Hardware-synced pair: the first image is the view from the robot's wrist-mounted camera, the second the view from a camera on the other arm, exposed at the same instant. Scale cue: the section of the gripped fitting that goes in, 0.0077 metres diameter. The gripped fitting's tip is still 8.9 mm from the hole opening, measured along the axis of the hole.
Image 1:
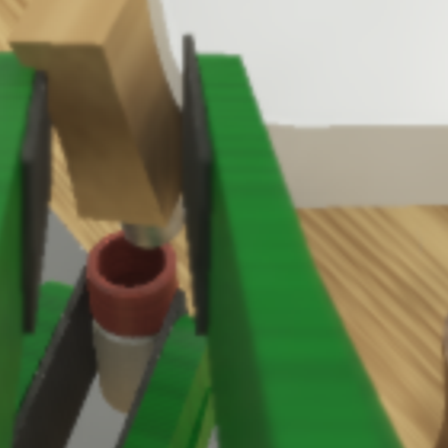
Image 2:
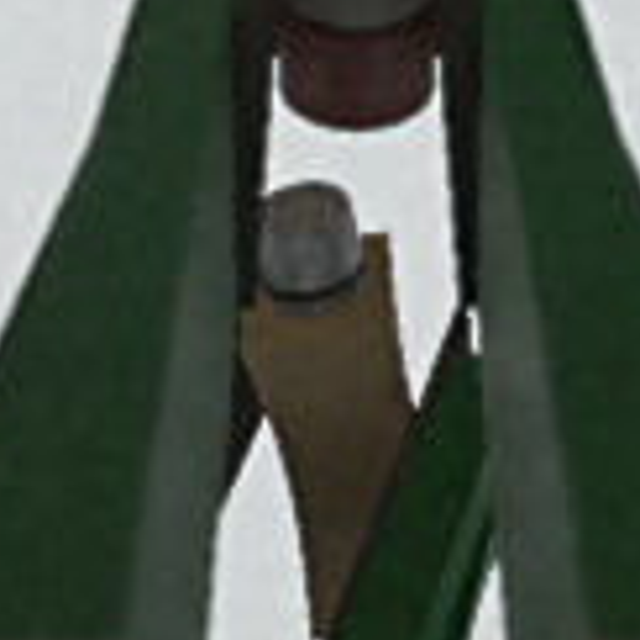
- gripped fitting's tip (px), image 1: (154, 223)
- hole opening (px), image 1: (131, 260)
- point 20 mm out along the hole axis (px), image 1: (120, 137)
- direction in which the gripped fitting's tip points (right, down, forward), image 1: [0.26, 0.79, 0.56]
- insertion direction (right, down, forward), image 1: [0.06, 0.81, 0.58]
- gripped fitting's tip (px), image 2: (299, 208)
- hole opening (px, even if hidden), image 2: (356, 91)
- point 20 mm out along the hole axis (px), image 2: (356, 319)
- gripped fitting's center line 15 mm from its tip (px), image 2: (338, 382)
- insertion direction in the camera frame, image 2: [0.00, -0.91, -0.42]
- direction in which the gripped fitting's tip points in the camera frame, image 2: [-0.18, -0.92, -0.34]
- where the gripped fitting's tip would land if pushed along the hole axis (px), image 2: (298, 103)
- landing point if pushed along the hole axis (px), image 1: (158, 276)

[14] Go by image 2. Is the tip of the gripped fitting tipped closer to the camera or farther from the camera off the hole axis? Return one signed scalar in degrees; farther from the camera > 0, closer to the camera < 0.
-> +4

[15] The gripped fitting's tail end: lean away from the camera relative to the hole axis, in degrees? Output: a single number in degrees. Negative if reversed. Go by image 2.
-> -4

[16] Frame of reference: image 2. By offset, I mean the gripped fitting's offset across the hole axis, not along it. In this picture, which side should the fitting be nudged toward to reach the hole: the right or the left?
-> It should be nudged toward the right.

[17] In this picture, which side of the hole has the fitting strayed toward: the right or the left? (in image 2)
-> It has strayed toward the left.

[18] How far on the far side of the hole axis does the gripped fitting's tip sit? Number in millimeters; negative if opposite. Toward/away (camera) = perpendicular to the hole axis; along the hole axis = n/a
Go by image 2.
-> -1.4

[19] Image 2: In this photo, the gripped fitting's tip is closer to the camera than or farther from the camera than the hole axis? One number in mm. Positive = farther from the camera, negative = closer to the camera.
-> -1.4

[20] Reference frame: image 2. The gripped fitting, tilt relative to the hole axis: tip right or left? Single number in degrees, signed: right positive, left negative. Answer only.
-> -11

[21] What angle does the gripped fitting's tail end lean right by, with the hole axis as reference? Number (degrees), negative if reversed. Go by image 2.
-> +11
